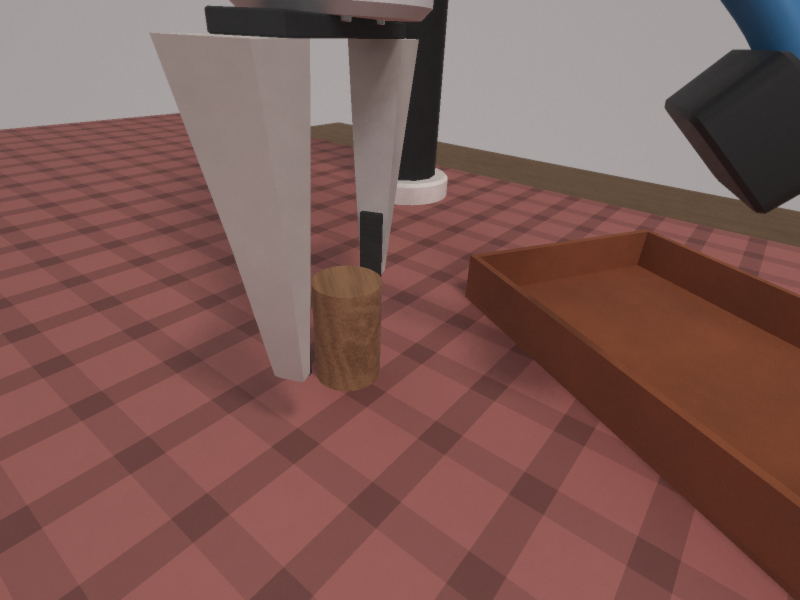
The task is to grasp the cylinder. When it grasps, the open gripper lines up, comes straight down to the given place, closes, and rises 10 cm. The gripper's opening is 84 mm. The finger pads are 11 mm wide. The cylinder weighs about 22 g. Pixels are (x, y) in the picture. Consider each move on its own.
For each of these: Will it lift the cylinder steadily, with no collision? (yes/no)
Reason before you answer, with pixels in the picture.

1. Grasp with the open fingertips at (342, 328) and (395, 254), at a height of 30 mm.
Way in: a finger hits the cylinder at (351, 295).
Answer: no

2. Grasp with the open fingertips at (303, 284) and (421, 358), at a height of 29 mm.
Way in: clear.
The fingers overlap it by 20 mm from their tips.
Width at the pads: 30 mm
Once gripped, the pads press on it head-on.
Weight: about 22 g
Center of mass: (347, 328), 4 mm horizontally from the middle of where it's gripped
The pads can hold that.
Answer: yes

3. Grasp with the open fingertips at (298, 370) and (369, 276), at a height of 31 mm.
Way in: clear.
The fingers overlap it by 18 mm from their tips.
Width at the pads: 30 mm
Once gripped, the pads press on it head-on.
Weight: about 22 g
Center of mass: (347, 328), 3 mm horizontally from the middle of where it's gripped
The pads can hold that.
Answer: yes

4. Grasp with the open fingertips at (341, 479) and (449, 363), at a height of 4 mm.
Way in: clear.
Between the pads: nothing. They close 19 mm to the side of it.
Answer: no

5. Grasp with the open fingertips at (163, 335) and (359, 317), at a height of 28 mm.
Way in: a finger hits the cylinder at (361, 272).
Answer: no
